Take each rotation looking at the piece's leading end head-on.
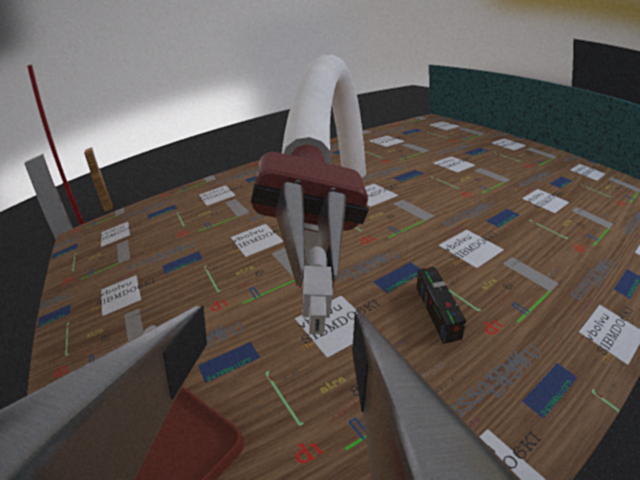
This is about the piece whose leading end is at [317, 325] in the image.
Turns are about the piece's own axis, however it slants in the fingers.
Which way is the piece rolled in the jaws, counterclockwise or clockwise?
Counterclockwise
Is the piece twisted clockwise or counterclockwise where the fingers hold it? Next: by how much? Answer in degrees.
Counterclockwise, 11.7 deg
